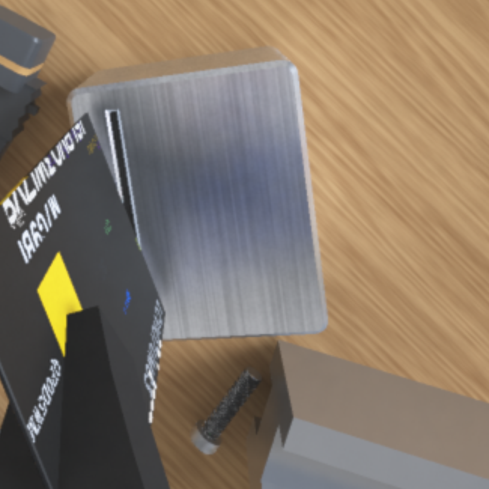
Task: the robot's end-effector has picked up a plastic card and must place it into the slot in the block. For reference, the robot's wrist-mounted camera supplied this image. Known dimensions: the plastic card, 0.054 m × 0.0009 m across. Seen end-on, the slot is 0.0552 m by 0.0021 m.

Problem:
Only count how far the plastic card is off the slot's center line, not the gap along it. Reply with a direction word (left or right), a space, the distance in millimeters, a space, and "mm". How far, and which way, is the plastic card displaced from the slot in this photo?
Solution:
left 1 mm
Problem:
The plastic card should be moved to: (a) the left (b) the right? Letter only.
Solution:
b
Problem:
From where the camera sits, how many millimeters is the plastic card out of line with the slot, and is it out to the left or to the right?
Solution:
1 mm, to the left
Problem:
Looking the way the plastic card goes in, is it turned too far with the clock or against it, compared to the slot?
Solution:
Against it
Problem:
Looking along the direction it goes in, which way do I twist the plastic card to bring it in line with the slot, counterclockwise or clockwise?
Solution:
Twist it 12° clockwise.
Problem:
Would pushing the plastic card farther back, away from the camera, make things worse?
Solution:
No
